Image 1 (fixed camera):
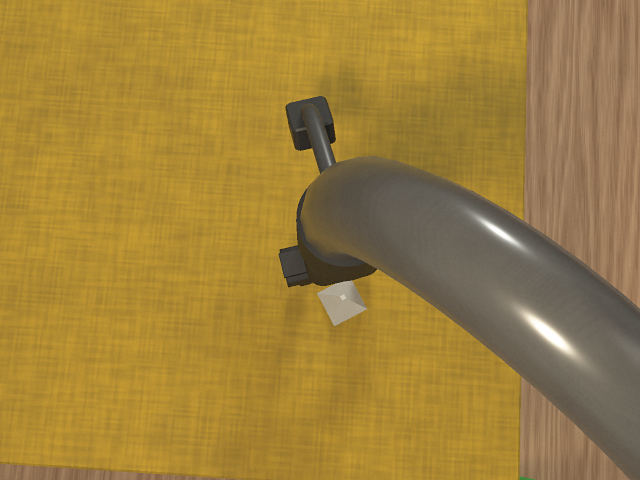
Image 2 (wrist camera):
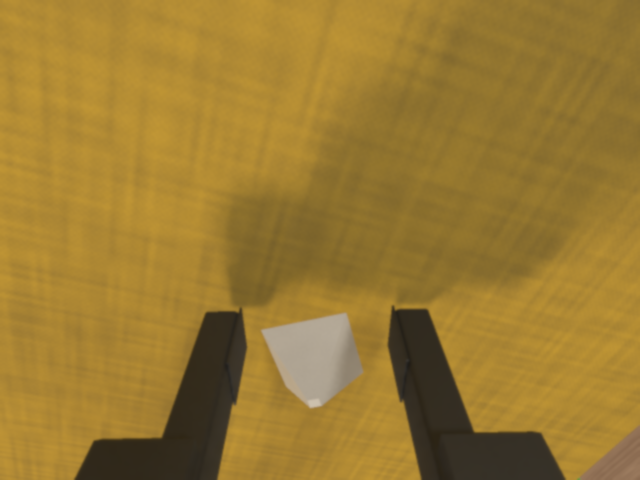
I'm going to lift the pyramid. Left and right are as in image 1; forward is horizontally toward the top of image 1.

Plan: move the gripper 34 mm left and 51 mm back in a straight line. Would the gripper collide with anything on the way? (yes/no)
yes
